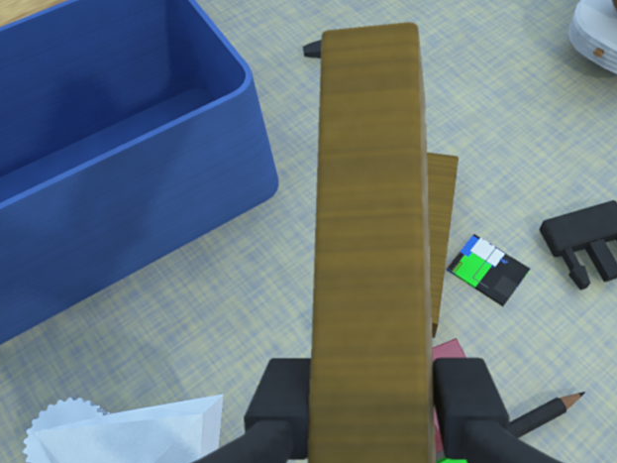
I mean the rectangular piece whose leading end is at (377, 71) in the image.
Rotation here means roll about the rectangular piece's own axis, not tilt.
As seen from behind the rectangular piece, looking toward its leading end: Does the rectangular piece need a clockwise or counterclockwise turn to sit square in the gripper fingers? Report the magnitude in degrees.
Clockwise, 8°

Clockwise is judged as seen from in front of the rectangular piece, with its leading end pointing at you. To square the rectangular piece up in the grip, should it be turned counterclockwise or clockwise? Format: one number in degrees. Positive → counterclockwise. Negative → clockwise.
8

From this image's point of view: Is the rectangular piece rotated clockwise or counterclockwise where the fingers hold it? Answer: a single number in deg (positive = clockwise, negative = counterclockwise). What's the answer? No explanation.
-8

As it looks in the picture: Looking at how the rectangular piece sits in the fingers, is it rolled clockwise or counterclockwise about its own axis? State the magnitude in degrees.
Counterclockwise, 8°
